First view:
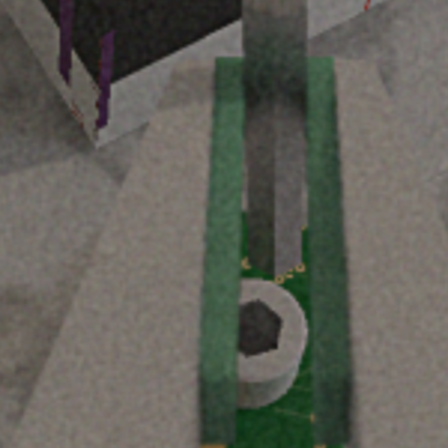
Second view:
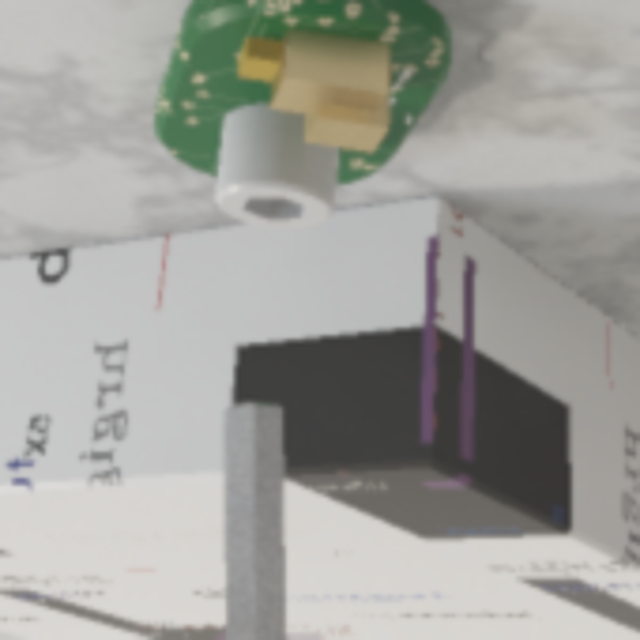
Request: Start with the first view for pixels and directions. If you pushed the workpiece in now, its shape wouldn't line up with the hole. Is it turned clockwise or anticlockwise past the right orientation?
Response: It's turned anticlockwise past it.
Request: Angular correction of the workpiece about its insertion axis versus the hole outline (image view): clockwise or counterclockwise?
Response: clockwise
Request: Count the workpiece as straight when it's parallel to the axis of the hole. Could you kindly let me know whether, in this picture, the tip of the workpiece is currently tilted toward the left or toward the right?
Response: The tip is tilted toward the right.
